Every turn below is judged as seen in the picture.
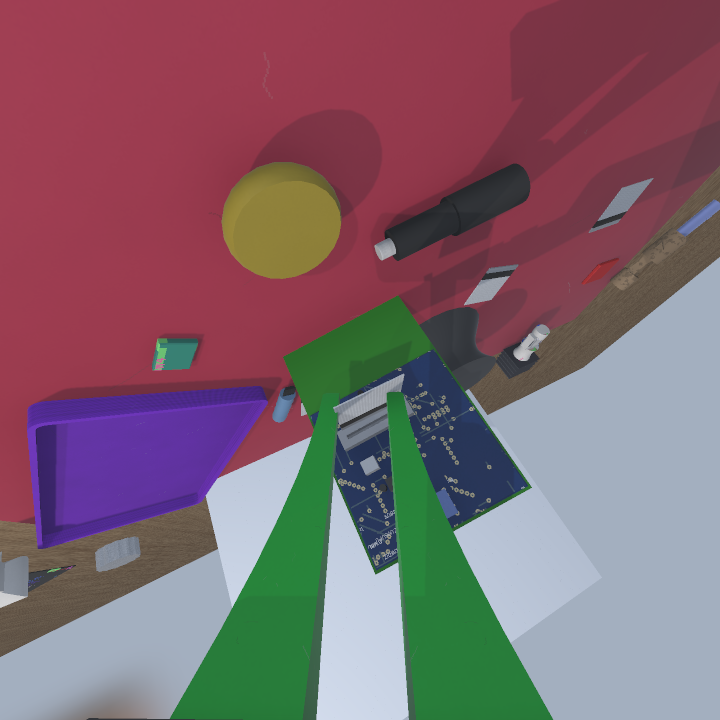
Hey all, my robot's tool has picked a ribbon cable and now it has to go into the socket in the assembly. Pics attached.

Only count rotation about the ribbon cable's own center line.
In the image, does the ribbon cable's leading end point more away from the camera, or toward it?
Away

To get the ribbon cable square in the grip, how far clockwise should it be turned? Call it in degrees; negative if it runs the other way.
26

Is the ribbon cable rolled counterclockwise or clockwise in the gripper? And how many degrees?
Counterclockwise, 26°
